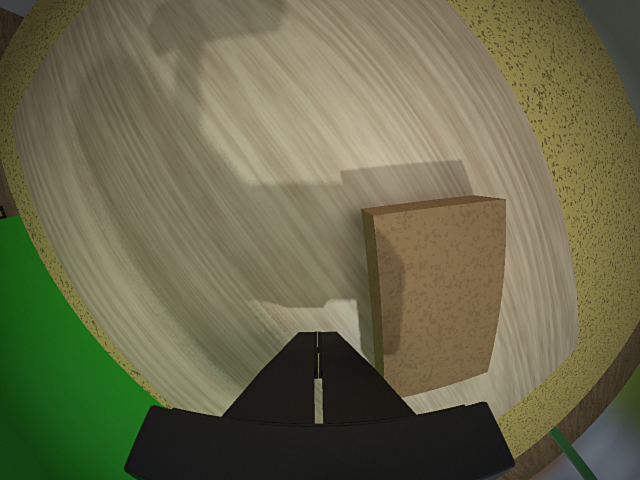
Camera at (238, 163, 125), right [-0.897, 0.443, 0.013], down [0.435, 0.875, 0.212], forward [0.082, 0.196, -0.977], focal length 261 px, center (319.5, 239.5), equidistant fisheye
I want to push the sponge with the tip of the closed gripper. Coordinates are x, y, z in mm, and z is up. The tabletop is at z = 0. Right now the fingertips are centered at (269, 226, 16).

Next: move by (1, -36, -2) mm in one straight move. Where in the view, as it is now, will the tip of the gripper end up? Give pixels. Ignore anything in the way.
(279, 271)

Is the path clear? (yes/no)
yes
